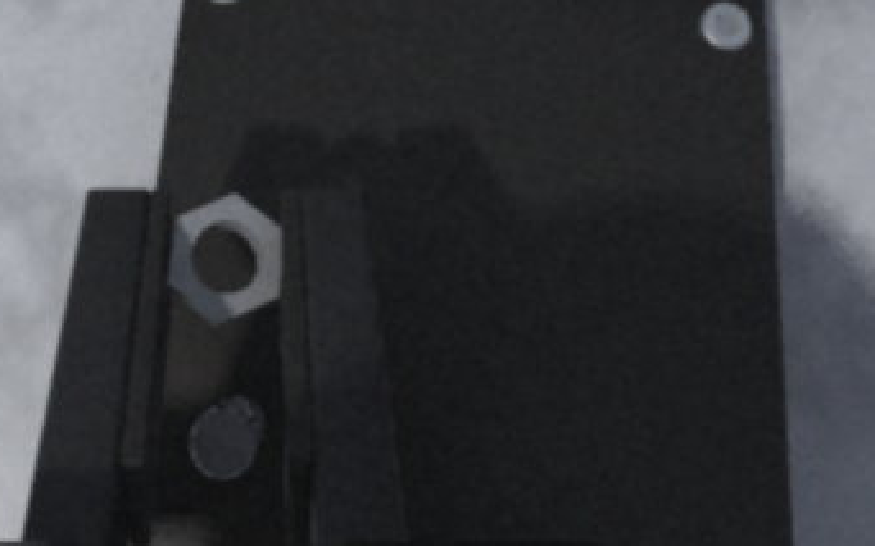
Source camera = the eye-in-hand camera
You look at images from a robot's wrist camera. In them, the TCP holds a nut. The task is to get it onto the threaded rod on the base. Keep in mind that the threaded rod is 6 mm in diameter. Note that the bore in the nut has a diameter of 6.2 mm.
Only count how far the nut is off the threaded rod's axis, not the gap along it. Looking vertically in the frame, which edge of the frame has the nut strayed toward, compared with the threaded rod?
The top edge
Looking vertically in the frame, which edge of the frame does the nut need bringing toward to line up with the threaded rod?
The bottom edge
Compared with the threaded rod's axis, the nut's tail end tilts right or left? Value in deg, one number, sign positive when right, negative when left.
8
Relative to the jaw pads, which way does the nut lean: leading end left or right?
Left
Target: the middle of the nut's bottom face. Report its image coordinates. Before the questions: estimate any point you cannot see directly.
(223, 263)
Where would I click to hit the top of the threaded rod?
(222, 442)
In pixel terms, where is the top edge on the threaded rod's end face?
(223, 407)
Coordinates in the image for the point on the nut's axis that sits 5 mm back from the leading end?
(227, 256)
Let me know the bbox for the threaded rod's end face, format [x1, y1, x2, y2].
[190, 407, 255, 478]
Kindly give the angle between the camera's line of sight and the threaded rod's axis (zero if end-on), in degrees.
6°
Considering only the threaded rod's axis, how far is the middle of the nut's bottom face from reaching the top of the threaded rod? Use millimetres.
Hard to tell when looking along the axis: about 0 to 4 mm. A side view would settle it.
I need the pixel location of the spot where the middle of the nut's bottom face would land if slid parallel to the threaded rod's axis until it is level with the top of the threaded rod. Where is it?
(224, 265)
